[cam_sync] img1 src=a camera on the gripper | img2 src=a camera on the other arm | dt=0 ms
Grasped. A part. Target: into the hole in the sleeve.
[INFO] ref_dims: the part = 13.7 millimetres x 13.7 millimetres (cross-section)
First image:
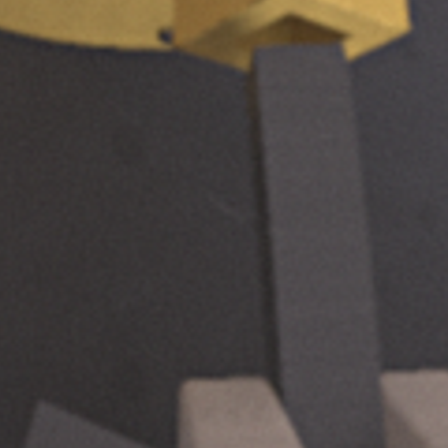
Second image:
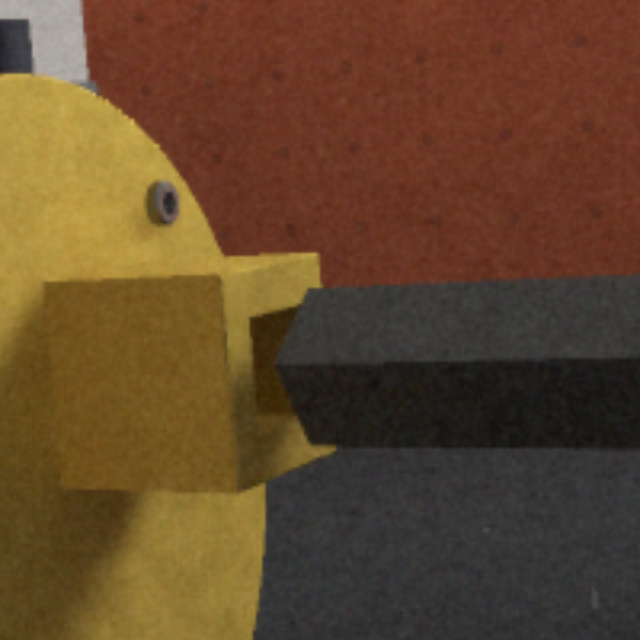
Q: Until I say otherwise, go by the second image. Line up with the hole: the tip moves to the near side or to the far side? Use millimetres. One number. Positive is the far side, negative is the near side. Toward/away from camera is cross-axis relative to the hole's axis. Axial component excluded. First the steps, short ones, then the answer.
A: The second image: tip at [308, 367], hole at [281, 367]
The first image: tip at [293, 62], hole at [291, 40]
Let g be the gap along the axis, d the offset away from the second image's camera, and s the offset downward in the second image
s ≈ 0.0 mm
In the second image it looks 3.3 mm out along the axis: 0.88 g + 0.47 d = 3.3
In the first image it looks -0.1 mm across the axis (right is positive): 0.59 d - 0.81 s = -0.1
Solving: g = 3.8 mm, d = -0.2 mm
Final answer: +0.2
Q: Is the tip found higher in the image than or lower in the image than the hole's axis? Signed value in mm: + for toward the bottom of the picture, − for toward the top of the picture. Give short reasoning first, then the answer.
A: Tip at [308, 367], hole at [281, 367]
Gap along the axis ≈ 3.8 mm
Pushed straight in, it lands at [281, 367]
Its miss has a component of 0.1 px toward the bottom of the picture
Scale that way ≈ 8.13 px/mm
Offset = 0.1 / 8.13 = 0.0 mm
Final answer: 0.0
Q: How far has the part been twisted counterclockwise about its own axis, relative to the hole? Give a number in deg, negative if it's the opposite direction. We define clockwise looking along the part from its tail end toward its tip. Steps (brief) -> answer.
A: Across its tip, its midline runs from [291, 325] to [326, 407]
Matched to the hole, that would run from [303, 311] to [314, 422]
So it's rolled about 35° counterclockwise
Final answer: +35
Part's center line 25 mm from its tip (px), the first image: [308, 220]
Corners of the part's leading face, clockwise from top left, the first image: [254, 46], [345, 43], [327, 77], [244, 80]
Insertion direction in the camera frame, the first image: [0.00, -0.92, 0.40]
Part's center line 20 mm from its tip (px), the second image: [465, 364]
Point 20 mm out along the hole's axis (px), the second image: [431, 365]
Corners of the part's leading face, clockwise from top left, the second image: [307, 288], [341, 369], [310, 446], [273, 364]
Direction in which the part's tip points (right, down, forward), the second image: [-0.84, 0.08, 0.53]
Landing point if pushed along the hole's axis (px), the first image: [291, 40]
